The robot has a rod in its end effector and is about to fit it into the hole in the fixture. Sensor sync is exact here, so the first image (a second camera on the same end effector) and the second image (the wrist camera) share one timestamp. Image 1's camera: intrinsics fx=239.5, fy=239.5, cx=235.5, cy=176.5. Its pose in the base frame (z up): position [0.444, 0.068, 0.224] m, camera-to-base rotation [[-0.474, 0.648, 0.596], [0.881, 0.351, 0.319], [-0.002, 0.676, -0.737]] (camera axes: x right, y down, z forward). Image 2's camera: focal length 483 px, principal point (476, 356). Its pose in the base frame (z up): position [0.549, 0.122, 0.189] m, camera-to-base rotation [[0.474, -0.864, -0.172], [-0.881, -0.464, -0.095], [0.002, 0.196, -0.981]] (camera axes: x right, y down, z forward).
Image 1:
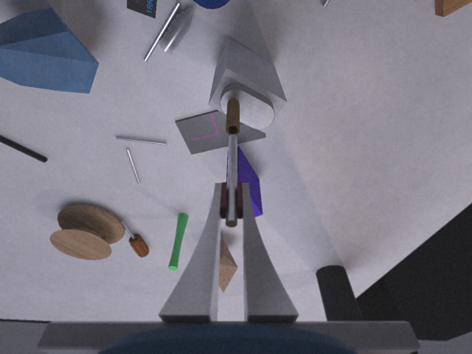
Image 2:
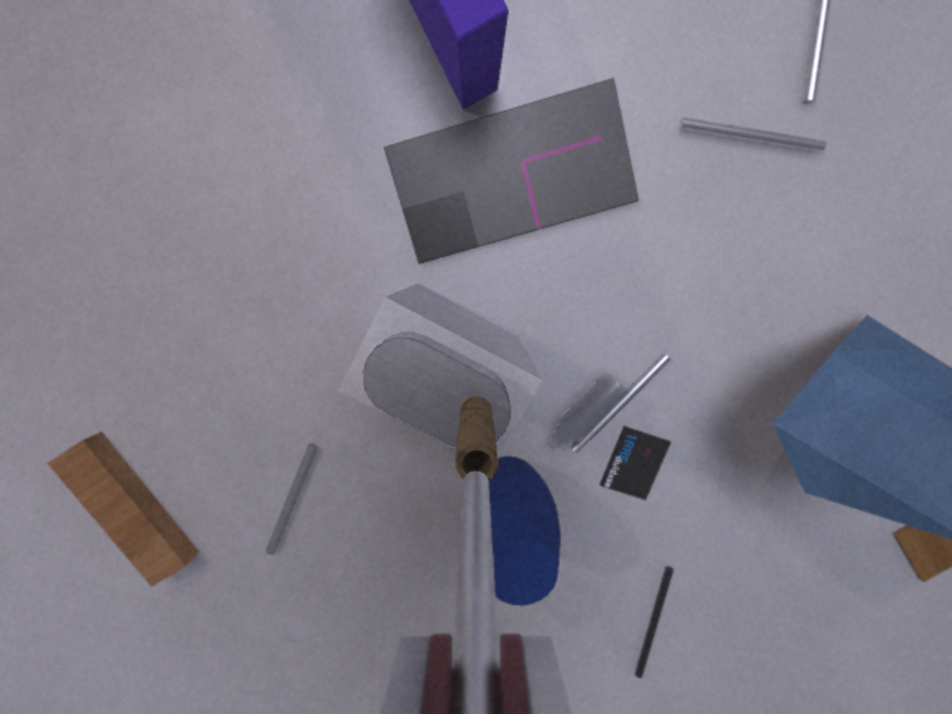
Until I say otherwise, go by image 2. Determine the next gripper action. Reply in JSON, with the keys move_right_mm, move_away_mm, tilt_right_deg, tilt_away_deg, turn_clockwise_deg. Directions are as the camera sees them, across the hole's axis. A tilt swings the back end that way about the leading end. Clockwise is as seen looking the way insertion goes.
{"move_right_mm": 0.2, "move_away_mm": 0.0, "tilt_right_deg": 0, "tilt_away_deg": 0, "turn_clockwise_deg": 0}
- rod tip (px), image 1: (233, 137)
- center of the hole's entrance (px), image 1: (232, 130)
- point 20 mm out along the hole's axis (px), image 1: (232, 149)
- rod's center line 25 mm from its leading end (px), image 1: (232, 165)
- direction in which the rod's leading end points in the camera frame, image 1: [0.00, -0.67, 0.74]
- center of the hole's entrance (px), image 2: (476, 464)
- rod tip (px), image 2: (475, 483)
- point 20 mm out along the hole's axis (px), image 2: (477, 515)
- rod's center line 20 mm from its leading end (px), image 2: (475, 546)
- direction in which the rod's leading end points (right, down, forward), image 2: [0.00, -0.20, 0.98]
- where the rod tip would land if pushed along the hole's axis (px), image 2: (475, 464)
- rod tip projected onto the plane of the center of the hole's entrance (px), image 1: (233, 130)
